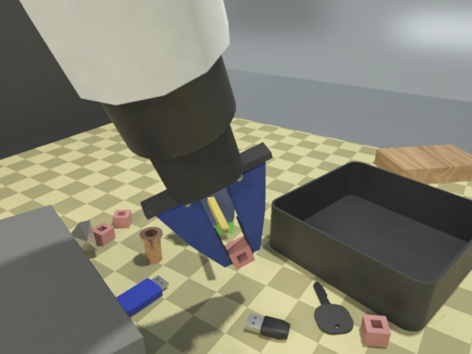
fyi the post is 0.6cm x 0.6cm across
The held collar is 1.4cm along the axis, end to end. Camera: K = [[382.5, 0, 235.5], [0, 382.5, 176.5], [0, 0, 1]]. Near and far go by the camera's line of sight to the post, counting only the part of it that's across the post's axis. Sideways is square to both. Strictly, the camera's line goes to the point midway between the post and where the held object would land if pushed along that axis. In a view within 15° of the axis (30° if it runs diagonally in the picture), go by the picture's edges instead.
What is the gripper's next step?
Turn the held collar 20.4° clockwise, as seen from its back end. Move the held collar 2 mm to the left and 4 mm toward the viewer. Then push it straight on.
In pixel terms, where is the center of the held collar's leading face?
(236, 247)
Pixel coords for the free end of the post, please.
(226, 231)
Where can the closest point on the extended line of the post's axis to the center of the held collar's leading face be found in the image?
(232, 245)
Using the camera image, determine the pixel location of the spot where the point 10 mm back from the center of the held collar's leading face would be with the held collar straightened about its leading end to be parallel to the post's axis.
(240, 255)
